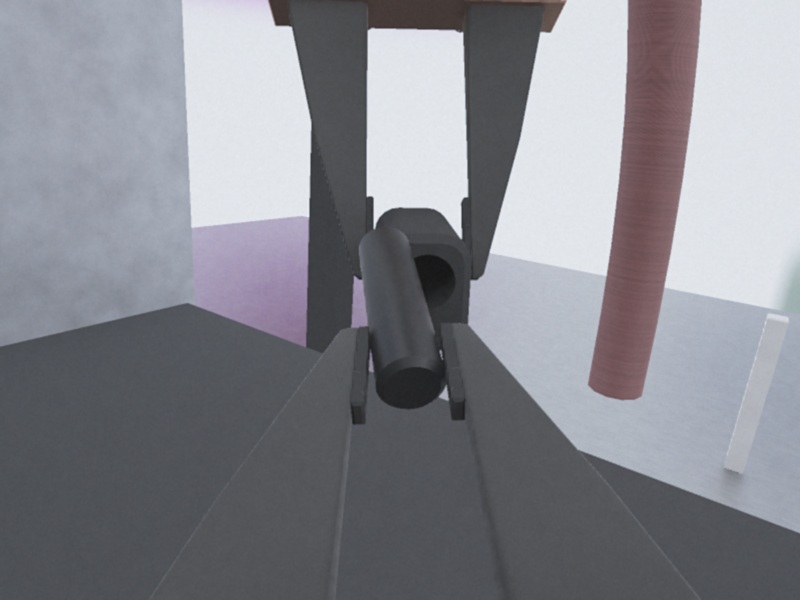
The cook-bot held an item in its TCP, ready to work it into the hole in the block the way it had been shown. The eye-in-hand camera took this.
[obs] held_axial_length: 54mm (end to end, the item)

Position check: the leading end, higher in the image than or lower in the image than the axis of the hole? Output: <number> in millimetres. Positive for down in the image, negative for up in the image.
-10.5
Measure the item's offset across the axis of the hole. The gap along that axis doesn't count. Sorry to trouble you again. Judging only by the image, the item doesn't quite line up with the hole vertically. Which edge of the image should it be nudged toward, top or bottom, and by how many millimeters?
Bottom, 10.5 mm
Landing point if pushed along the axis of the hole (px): (383, 245)
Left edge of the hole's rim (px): (398, 282)
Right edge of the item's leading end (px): (403, 246)
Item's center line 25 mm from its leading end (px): (394, 299)
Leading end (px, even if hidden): (383, 247)
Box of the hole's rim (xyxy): [399, 254, 455, 308]
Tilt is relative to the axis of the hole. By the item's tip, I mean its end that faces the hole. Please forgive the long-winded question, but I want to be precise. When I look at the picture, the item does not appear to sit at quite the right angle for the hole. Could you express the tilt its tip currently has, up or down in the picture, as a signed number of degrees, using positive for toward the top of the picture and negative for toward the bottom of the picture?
+17°
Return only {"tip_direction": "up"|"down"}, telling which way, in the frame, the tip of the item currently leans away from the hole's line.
{"tip_direction": "up"}
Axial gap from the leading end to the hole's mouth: 1.8 mm
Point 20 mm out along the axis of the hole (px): (434, 305)
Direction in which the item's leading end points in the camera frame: [-0.12, -0.57, 0.81]
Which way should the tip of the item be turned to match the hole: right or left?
Right
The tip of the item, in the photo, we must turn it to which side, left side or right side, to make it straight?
right
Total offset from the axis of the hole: 15.9 mm
